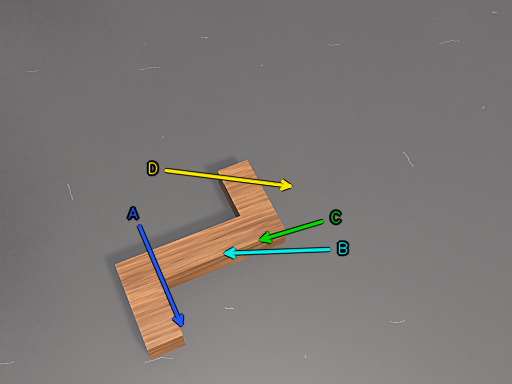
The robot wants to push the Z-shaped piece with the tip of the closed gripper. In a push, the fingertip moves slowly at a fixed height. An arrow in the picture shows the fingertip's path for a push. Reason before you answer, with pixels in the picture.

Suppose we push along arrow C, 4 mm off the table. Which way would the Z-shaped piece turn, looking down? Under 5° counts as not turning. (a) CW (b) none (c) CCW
Center of mass: (202, 253)
Path: (321, 221) to (261, 239)
Looking along the push, its line passes 1 mm left of the center of mass.
That leaves almost no lever to turn it.
Answer: b
